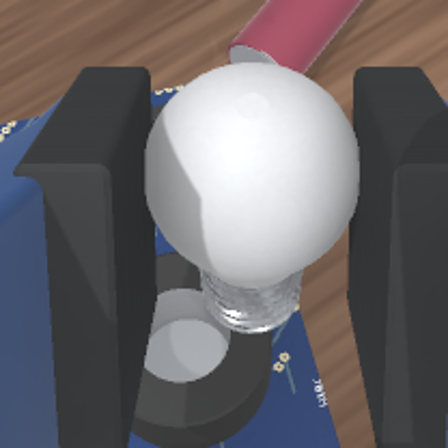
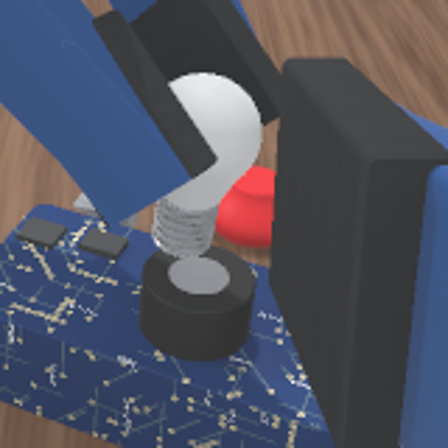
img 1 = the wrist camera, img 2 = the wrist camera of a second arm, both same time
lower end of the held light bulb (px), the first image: [251, 289]
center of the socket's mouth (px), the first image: [181, 334]
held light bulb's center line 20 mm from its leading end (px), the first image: [252, 200]
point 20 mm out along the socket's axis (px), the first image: [171, 276]
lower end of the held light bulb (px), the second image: [181, 239]
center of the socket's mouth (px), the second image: [198, 275]
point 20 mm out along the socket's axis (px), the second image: [206, 195]
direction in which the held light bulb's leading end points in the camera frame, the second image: [-0.10, 0.84, 0.54]
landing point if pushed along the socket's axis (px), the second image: [175, 297]
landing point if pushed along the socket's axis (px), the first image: [251, 330]

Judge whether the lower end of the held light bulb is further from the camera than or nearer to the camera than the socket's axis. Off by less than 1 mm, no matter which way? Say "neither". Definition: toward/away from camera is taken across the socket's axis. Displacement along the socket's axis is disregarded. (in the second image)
nearer

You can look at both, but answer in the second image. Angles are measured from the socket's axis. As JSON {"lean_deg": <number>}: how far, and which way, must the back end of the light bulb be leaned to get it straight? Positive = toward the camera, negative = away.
{"lean_deg": -3}

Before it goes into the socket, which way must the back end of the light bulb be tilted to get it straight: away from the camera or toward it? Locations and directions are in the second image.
The back end must be tilted 3° away from the camera.

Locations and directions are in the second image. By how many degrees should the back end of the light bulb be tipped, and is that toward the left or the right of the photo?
5°, toward the left.

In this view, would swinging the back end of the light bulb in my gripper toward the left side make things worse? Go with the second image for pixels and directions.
No
